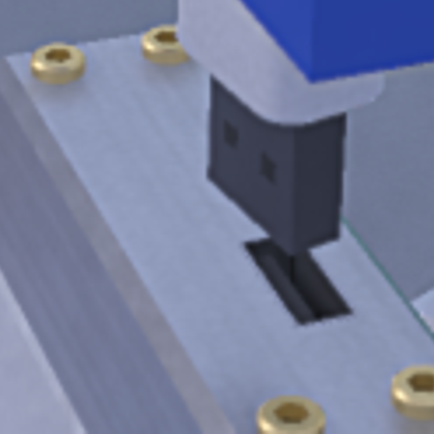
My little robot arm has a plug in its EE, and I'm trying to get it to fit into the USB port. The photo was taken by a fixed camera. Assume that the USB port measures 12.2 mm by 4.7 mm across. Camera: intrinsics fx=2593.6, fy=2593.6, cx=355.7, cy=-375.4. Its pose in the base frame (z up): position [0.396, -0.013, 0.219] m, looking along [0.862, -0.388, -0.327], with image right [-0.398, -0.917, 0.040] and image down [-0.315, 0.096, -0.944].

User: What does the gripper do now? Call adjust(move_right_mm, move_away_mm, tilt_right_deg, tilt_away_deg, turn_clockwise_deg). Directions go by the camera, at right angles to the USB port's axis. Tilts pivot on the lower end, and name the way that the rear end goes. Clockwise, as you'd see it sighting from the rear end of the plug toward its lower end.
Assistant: adjust(2.0, 7.3, 0, 1, 10)

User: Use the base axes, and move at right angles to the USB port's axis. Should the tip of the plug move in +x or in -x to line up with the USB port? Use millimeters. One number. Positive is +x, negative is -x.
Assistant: 6

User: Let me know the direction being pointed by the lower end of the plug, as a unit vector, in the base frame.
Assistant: [0.02, 0.00, -1.00]

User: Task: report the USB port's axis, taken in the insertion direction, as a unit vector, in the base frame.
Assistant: [0.00, 0.00, -1.00]

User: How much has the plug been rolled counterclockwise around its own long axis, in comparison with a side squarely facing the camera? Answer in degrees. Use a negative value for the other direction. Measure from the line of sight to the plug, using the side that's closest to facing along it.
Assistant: 33

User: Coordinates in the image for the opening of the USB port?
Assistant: [296, 278]

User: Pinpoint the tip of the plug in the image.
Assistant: [272, 210]

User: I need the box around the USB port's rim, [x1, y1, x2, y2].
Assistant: [240, 232, 355, 326]

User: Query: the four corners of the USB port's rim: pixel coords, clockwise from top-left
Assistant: [240, 243], [295, 232], [355, 314], [298, 326]

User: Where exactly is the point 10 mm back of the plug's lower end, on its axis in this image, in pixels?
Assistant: [277, 92]

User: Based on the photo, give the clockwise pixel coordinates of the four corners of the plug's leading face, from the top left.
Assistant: [205, 180], [255, 164], [342, 241], [290, 259]

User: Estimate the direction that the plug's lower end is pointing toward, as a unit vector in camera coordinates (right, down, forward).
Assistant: [-0.05, 0.94, 0.34]

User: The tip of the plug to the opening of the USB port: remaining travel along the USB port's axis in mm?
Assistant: 11 mm

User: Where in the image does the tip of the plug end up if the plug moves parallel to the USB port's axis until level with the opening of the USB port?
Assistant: [268, 331]
